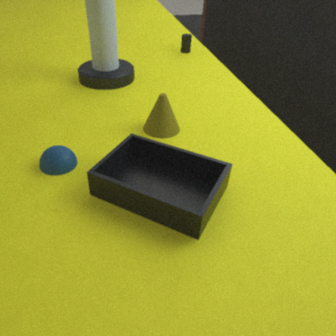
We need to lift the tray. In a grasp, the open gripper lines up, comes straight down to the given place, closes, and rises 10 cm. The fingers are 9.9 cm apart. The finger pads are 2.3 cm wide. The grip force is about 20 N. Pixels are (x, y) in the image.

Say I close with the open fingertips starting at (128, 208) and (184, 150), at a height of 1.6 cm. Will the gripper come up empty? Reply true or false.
false
